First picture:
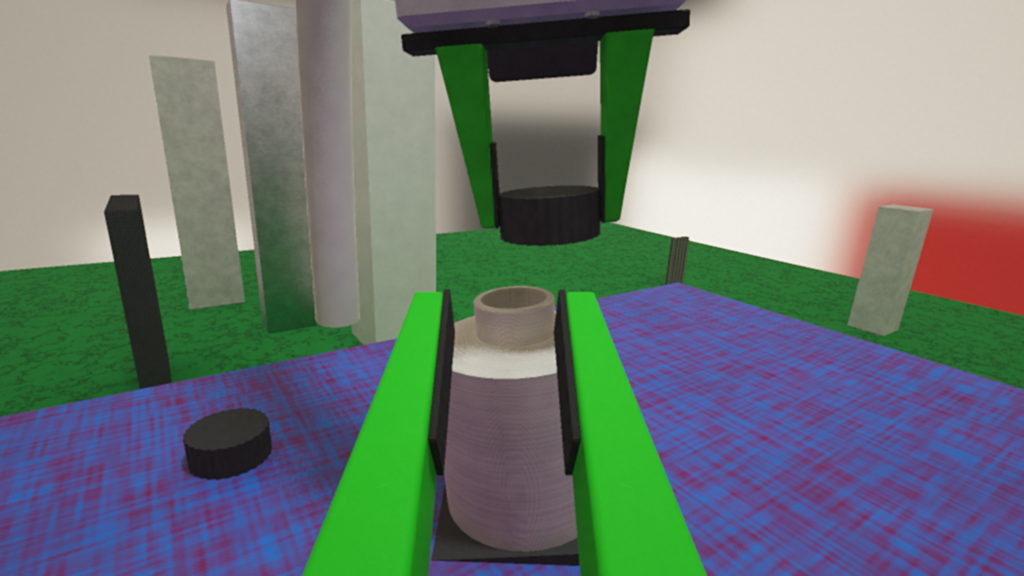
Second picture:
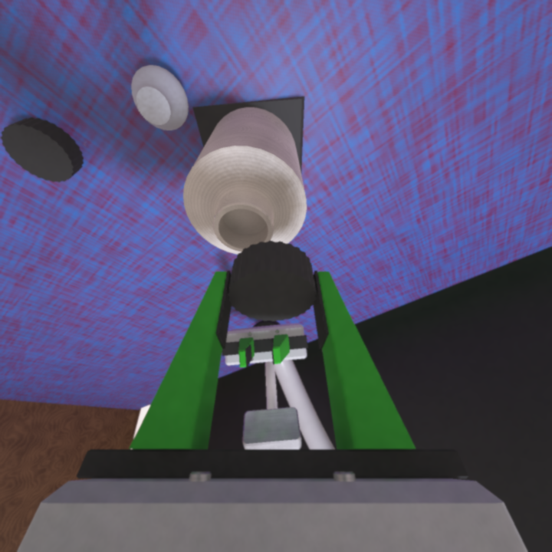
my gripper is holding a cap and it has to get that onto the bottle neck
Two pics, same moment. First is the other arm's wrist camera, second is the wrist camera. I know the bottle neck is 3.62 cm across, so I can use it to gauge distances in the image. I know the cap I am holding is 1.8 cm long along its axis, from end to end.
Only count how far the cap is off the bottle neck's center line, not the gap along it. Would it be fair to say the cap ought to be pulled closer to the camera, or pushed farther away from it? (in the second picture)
pulled
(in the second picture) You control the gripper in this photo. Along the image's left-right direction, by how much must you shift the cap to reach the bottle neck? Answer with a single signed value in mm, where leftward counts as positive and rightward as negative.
+18 mm
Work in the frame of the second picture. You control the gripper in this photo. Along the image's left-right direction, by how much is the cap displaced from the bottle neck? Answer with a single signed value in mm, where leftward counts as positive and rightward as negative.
-18 mm
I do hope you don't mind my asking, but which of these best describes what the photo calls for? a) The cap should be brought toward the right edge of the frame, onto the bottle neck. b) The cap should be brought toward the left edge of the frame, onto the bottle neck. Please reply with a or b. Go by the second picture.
b
